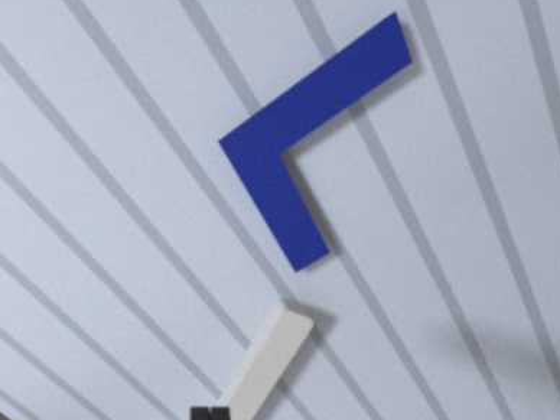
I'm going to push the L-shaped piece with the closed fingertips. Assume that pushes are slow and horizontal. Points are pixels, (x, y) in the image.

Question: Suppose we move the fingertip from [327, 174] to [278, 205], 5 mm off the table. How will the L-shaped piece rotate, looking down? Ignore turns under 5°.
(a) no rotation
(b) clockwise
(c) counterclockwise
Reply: b
